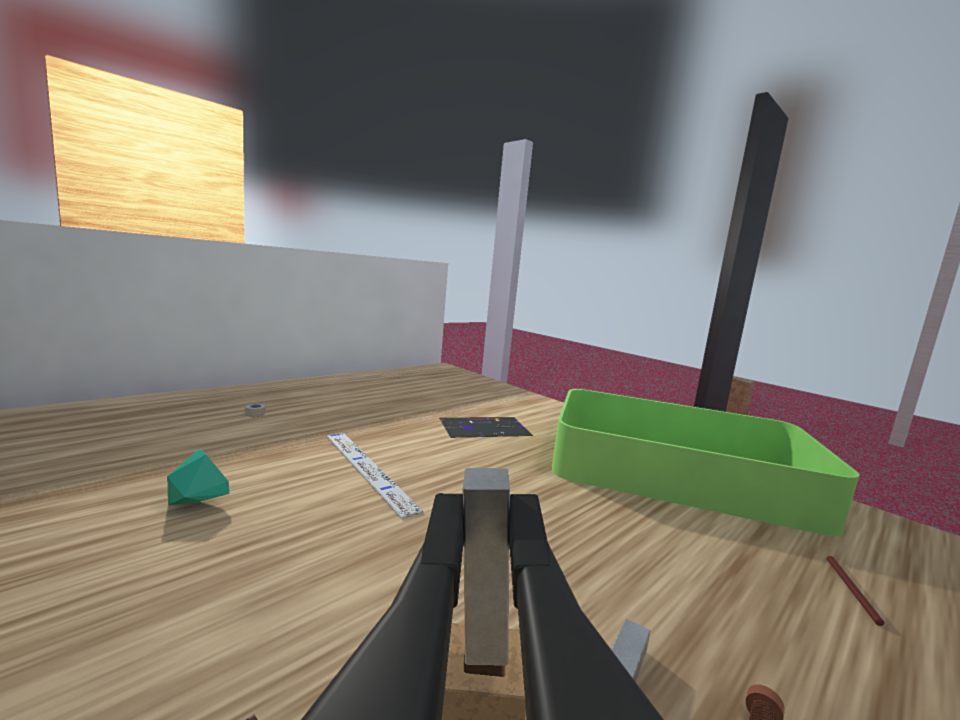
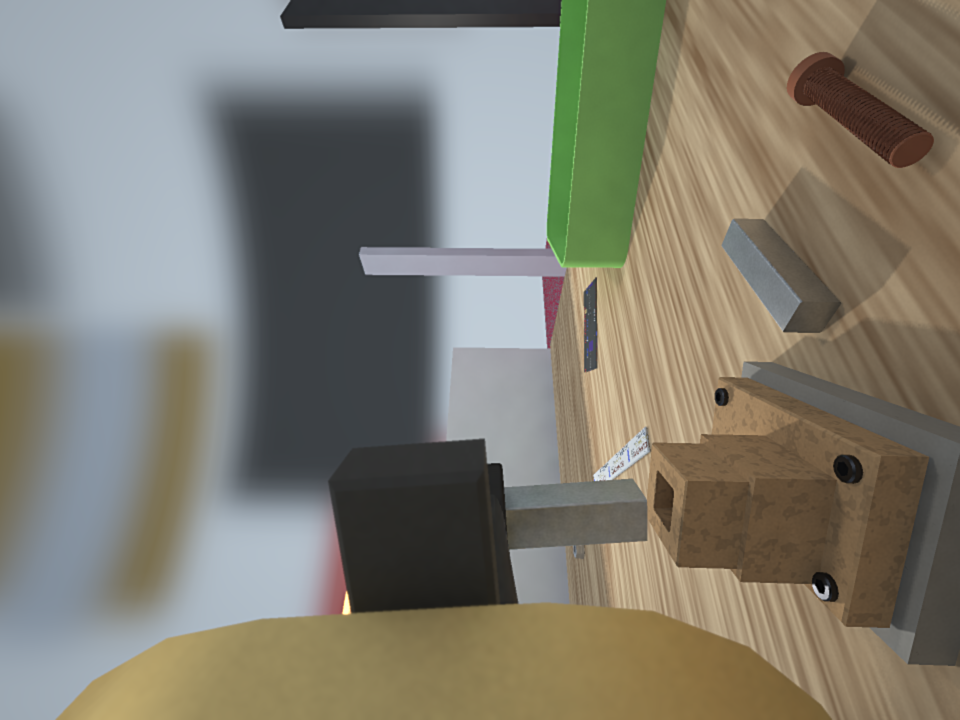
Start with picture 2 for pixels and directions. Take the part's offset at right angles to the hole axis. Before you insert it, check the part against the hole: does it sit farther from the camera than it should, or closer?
Closer

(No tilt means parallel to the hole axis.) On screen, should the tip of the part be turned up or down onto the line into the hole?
down

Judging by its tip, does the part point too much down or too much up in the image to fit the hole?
up

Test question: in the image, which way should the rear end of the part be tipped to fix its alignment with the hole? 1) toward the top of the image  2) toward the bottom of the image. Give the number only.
1

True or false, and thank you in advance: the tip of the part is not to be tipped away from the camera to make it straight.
False

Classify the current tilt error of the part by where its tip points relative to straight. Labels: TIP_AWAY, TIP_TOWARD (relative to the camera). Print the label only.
TIP_TOWARD

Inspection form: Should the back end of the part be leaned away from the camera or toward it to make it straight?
The back end should be leaned 3° toward the camera.

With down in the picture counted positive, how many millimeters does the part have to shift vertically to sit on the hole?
-2.2 mm

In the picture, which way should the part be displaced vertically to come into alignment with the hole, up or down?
Up
